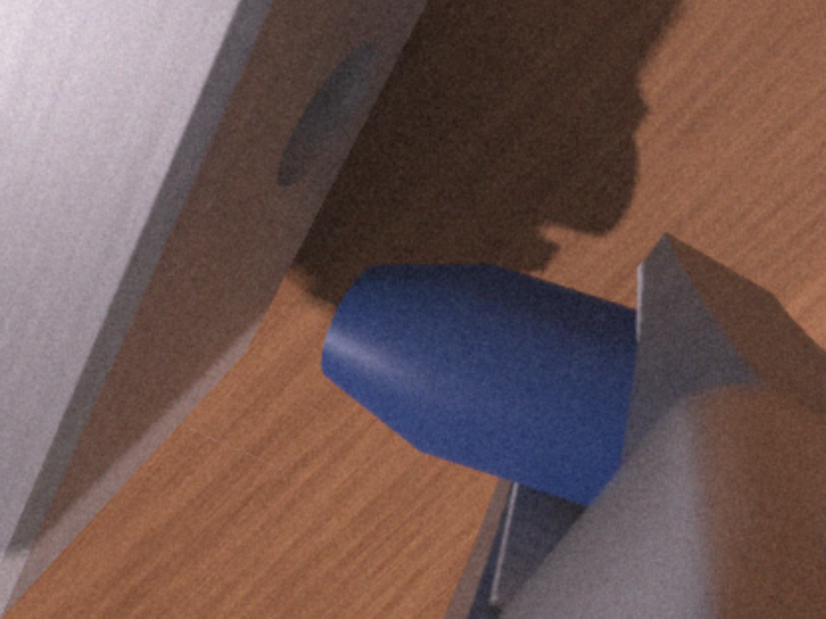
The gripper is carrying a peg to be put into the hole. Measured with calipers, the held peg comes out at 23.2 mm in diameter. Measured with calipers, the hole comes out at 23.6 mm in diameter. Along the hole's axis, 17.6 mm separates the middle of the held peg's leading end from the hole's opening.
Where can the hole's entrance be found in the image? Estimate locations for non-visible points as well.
[331, 113]

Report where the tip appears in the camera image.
[354, 319]

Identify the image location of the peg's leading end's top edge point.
[378, 264]

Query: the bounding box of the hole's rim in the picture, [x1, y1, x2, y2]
[276, 40, 379, 187]

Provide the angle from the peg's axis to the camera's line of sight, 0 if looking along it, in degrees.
71.4°

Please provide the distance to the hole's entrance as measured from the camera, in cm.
9.7 cm

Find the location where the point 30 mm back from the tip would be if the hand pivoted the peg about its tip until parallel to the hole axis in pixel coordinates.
[562, 421]

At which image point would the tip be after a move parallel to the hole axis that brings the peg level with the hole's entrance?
[219, 253]

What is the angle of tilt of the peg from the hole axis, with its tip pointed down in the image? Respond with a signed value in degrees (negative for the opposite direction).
9.5

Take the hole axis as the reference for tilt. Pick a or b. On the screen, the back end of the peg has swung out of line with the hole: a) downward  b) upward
b

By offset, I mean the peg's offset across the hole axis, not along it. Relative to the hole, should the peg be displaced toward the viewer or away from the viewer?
Away from the viewer

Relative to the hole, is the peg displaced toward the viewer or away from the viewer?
Toward the viewer

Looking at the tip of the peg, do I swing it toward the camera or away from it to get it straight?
Toward

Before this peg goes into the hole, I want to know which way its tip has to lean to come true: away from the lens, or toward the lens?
Toward the lens
